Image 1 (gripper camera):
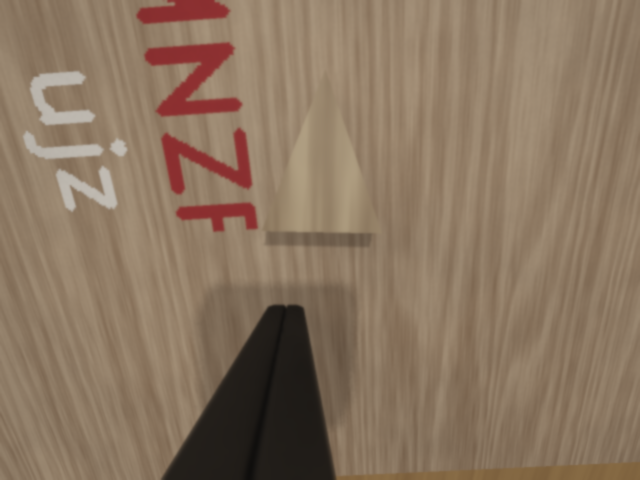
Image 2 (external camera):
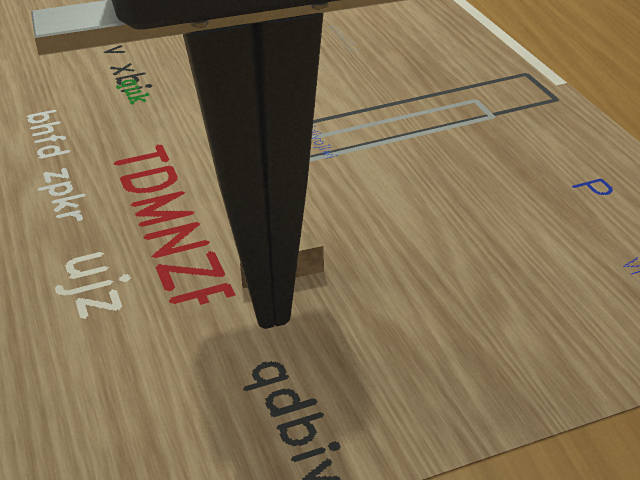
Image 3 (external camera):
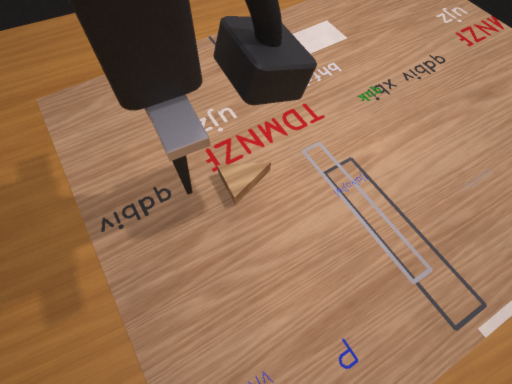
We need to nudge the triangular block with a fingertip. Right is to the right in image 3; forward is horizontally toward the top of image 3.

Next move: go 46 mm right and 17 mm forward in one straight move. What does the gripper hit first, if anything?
The triangular block
